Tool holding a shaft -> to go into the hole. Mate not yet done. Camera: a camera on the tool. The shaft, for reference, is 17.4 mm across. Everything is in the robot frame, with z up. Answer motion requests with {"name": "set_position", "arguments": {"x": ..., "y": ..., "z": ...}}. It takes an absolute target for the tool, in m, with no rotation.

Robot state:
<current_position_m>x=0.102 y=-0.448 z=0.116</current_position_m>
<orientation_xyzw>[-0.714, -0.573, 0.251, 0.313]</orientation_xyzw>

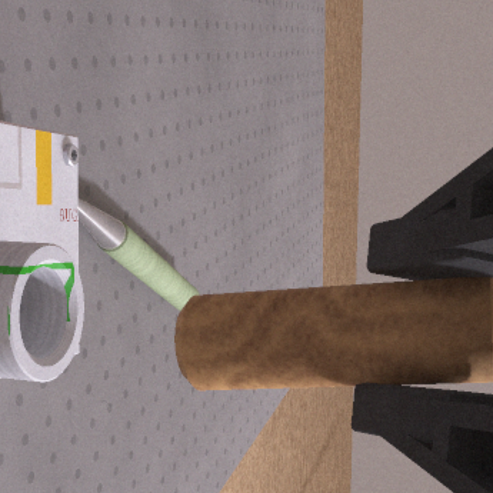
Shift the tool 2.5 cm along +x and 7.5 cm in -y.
{"name": "set_position", "arguments": {"x": 0.127, "y": -0.523, "z": 0.116}}
